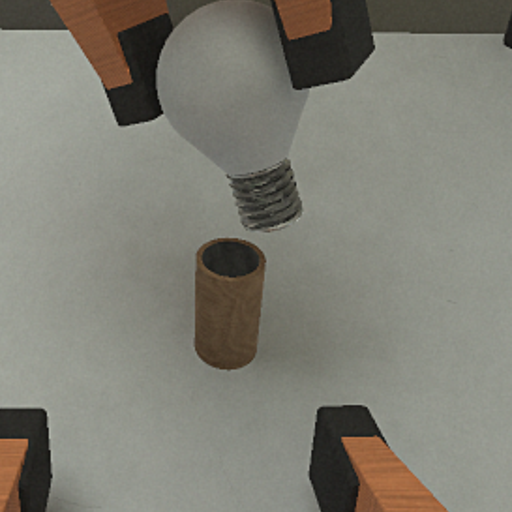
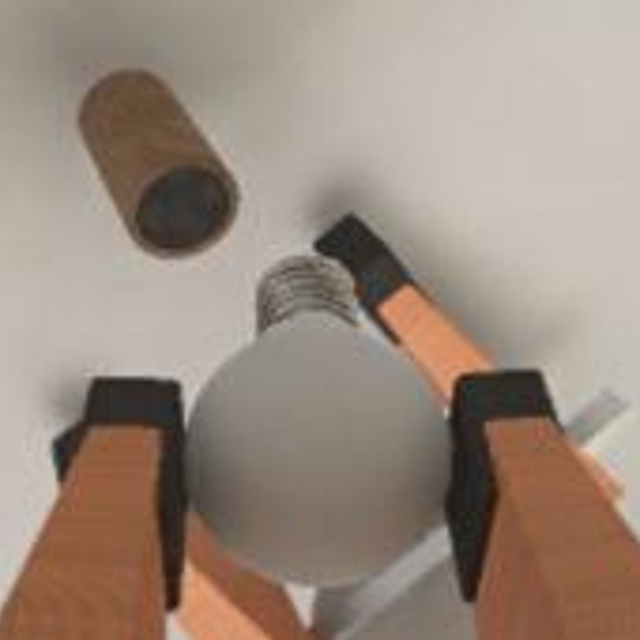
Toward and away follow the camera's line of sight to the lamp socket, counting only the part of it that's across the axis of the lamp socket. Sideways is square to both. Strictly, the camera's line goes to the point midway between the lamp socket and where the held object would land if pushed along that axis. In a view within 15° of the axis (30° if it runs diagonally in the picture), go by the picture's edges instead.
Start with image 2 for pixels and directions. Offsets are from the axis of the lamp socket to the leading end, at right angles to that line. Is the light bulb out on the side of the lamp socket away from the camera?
Yes
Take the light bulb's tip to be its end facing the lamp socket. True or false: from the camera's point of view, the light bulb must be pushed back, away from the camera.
False
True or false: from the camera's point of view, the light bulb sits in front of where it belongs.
False
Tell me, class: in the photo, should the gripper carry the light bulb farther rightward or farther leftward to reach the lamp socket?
It should carry it farther leftward.
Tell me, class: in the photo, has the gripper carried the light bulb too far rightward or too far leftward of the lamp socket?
It has carried it too far rightward.
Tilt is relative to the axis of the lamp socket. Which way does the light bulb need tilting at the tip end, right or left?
Left
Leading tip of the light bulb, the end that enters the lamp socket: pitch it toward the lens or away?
Toward the lens
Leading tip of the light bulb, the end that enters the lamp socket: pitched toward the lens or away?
Away
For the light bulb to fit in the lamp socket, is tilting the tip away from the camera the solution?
No
